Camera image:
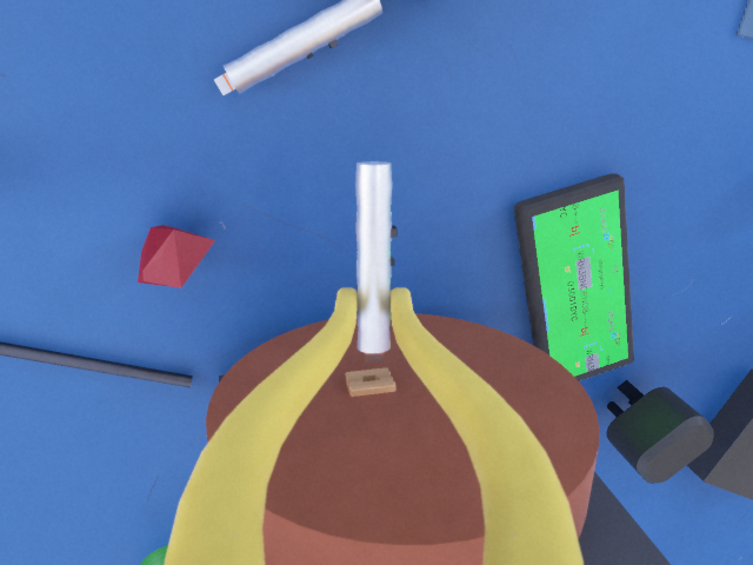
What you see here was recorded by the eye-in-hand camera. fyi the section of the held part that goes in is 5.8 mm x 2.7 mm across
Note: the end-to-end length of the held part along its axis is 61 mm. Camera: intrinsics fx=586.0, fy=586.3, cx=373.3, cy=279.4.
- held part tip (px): [373, 361]
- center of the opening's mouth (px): [370, 378]
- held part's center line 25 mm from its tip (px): [373, 285]
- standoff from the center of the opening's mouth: 11.9 mm
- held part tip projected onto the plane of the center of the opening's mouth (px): [373, 394]

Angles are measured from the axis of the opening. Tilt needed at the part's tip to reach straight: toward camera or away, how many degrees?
Away, 4.0°

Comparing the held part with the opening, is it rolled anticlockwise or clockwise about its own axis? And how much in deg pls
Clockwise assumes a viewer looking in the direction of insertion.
Unclear from this view: somewhere between 17.0 deg clockwise and 13.0 deg anticlockwise. I'd look again from closer, or from another side.

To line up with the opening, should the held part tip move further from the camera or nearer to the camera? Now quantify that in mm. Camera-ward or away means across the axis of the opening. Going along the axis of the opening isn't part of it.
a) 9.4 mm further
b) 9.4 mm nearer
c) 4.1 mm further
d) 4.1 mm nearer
a
